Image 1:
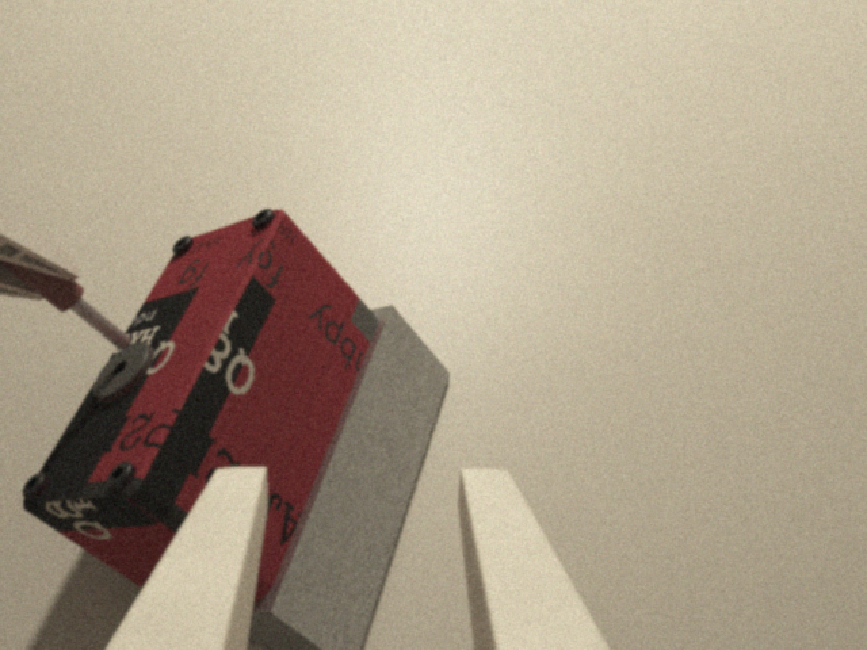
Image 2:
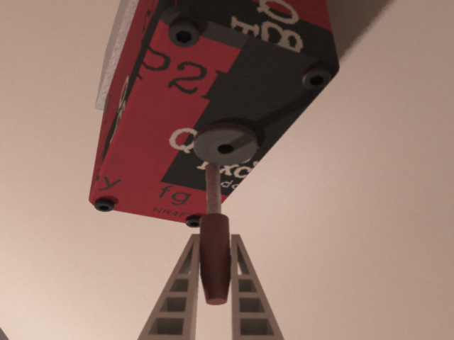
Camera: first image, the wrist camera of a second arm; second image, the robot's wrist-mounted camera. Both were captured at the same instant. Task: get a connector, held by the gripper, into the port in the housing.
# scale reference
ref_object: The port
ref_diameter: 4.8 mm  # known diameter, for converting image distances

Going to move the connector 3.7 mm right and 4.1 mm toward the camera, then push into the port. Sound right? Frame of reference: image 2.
Yes. It's already straight, so go ahead.
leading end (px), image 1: (126, 345)
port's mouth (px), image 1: (119, 368)
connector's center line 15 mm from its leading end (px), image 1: (81, 307)
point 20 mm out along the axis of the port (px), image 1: (60, 318)
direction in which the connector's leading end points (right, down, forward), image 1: [0.55, 0.62, 0.56]
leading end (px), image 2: (212, 164)
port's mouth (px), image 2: (225, 148)
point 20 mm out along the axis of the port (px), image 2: (226, 210)
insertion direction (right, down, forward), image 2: [-0.02, -0.84, 0.55]
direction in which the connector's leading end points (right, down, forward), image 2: [-0.04, -0.84, 0.55]
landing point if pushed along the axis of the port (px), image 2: (212, 157)
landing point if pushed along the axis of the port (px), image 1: (133, 351)
